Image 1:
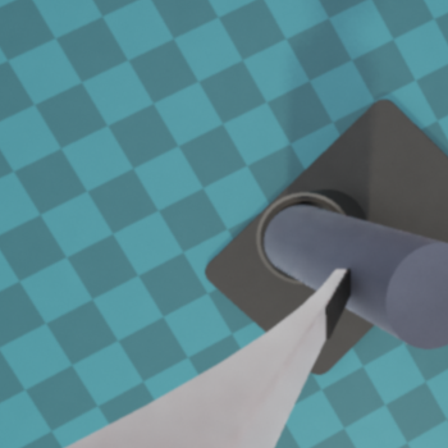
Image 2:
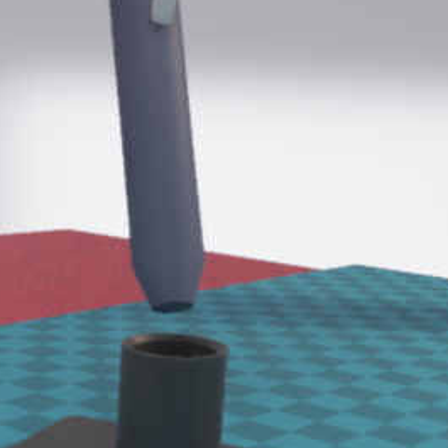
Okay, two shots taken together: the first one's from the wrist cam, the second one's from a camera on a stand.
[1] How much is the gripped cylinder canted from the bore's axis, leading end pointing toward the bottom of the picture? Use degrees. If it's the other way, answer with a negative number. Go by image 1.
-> -3
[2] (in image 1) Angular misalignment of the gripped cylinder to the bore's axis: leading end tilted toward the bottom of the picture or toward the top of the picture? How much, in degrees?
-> 3° up
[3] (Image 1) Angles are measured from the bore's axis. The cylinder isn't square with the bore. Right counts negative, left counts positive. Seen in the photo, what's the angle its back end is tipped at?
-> -28°
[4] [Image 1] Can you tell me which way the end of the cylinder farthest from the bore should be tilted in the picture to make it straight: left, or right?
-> Left
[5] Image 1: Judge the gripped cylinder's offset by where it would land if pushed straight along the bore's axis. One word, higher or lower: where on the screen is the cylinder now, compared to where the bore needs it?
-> higher
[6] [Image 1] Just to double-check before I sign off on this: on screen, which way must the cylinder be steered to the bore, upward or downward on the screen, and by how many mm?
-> Downward, 3.0 mm
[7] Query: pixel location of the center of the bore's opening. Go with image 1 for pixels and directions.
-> (305, 238)
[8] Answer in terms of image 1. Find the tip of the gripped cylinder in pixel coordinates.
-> (289, 234)
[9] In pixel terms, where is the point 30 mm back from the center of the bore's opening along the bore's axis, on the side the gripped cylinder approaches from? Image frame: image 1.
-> (286, 247)
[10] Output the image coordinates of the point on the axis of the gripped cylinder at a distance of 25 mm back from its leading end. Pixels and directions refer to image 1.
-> (309, 243)
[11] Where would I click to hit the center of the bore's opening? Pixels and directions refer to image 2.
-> (174, 345)
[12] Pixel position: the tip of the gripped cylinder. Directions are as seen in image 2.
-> (172, 307)
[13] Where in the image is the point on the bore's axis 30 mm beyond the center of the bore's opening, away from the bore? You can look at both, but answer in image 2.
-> (180, 256)
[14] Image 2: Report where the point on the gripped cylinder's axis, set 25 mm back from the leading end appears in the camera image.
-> (165, 236)
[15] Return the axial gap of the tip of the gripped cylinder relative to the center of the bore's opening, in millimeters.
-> 13.6
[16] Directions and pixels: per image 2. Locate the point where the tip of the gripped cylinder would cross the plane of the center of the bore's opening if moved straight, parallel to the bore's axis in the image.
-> (170, 347)
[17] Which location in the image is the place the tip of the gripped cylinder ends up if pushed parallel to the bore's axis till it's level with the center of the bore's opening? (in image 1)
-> (297, 231)
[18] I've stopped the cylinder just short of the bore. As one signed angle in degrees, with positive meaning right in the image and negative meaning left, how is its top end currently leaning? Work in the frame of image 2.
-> -9°
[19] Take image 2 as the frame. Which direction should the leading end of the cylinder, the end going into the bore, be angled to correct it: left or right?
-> left
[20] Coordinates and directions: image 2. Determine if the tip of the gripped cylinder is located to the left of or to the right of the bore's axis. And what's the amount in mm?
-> 1.5 mm left
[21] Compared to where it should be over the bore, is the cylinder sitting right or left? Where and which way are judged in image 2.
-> left
